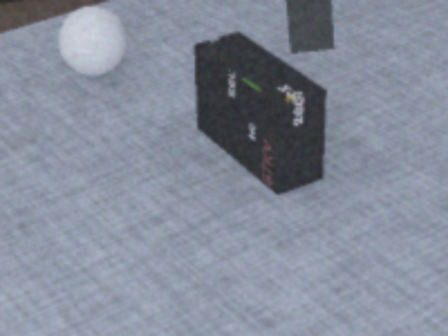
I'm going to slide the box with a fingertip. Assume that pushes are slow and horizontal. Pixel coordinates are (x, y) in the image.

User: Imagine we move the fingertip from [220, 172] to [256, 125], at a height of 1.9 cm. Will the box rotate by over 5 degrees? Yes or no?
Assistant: Yes
